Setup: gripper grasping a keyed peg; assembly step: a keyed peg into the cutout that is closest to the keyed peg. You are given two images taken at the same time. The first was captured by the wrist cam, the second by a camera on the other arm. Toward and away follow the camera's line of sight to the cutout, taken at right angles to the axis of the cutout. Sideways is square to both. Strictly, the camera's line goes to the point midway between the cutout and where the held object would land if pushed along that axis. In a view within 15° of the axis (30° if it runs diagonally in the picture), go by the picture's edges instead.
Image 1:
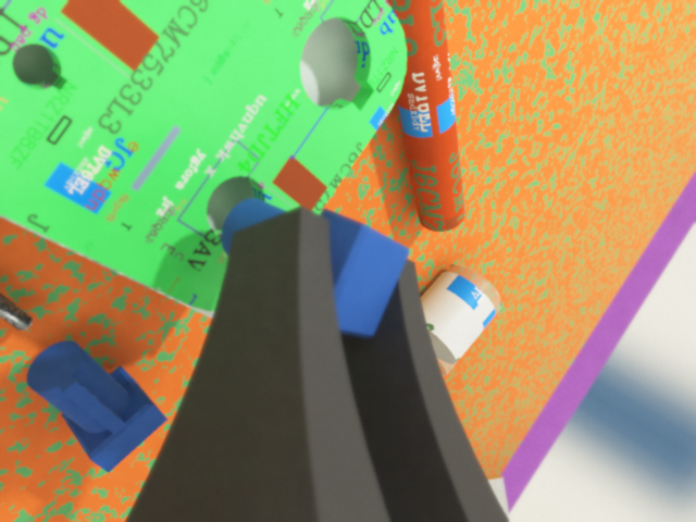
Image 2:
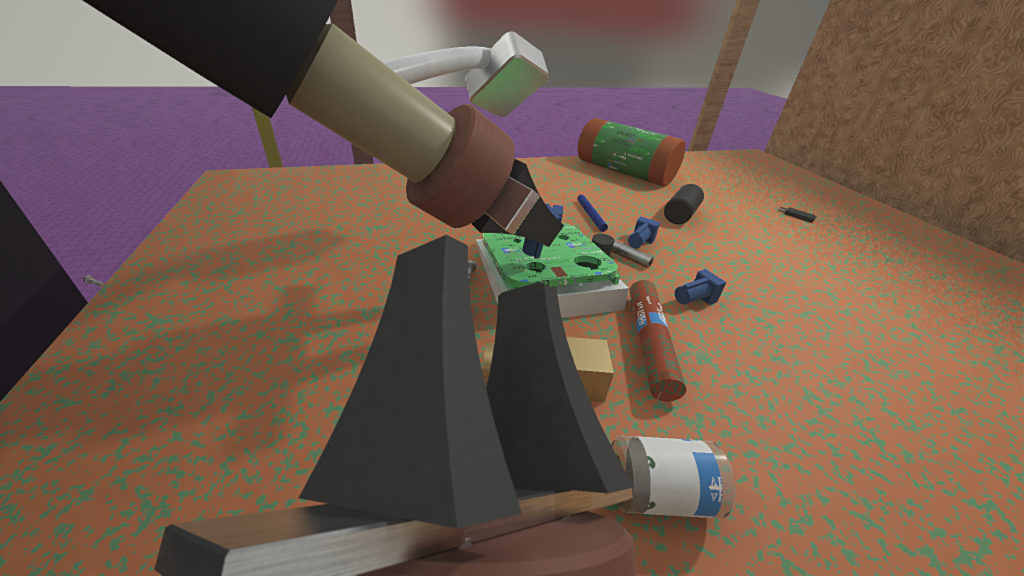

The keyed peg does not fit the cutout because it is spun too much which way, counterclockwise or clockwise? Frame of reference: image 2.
counterclockwise
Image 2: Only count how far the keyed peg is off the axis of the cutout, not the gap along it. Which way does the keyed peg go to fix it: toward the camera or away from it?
Toward the camera, 1.4 mm.
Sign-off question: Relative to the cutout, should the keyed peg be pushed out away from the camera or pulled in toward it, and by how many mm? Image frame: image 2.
In toward the camera, 1.4 mm
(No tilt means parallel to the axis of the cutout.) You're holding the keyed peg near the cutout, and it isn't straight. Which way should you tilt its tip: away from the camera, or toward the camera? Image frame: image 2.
toward
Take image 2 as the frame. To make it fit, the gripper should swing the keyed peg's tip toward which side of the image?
Right
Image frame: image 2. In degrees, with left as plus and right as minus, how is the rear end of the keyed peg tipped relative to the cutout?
-10°
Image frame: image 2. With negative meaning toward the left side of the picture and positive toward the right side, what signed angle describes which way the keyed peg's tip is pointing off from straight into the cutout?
-10°
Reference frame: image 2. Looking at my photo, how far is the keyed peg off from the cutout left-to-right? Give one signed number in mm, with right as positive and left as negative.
-3.4 mm
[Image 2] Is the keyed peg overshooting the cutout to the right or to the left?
left
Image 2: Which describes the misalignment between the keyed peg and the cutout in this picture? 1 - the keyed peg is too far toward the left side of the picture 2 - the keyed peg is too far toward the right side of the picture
1
